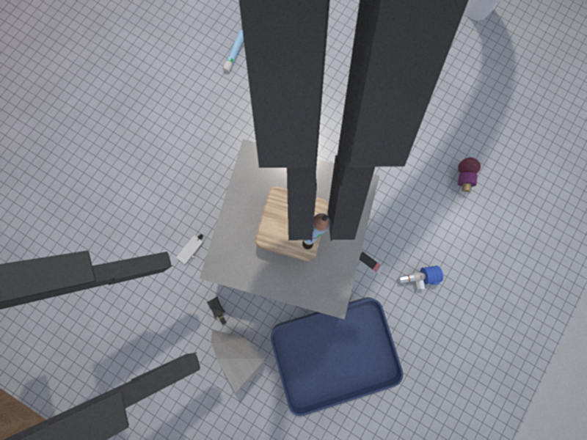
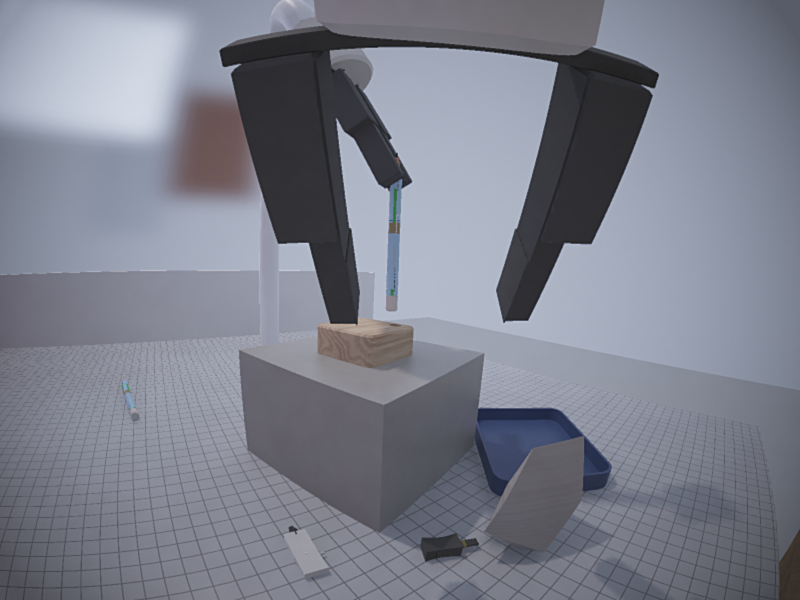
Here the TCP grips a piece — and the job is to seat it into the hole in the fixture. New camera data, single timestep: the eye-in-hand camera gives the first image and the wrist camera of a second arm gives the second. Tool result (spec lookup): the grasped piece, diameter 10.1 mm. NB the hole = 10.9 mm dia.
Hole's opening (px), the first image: [307, 243]
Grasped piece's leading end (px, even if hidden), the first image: [309, 239]
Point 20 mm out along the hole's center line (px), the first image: [309, 242]
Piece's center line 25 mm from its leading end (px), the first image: [310, 236]
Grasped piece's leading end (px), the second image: [391, 310]
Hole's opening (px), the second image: [394, 325]
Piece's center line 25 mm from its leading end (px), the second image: [392, 281]
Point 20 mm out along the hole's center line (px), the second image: [396, 301]
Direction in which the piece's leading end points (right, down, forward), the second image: [-0.03, 0.99, 0.11]
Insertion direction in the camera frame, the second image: [-0.05, 0.99, 0.10]
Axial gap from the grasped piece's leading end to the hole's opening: 12.0 mm
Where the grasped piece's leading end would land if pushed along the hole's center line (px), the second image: [390, 324]
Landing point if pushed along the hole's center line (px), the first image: [308, 239]
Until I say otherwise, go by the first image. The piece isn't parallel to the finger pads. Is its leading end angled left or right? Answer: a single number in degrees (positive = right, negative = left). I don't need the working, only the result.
0
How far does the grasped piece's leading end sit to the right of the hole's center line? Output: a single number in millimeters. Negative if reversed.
0.3
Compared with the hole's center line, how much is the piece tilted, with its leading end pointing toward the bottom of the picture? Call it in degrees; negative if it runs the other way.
1
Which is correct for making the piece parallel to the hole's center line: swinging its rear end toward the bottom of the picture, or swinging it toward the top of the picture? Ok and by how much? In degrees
1° down
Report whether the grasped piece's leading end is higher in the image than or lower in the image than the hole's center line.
Higher
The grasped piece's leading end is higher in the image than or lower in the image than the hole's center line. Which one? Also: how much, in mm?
3.8 mm higher
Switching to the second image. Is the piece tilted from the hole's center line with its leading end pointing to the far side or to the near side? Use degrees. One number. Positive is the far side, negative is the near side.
0
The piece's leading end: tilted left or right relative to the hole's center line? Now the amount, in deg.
1° right
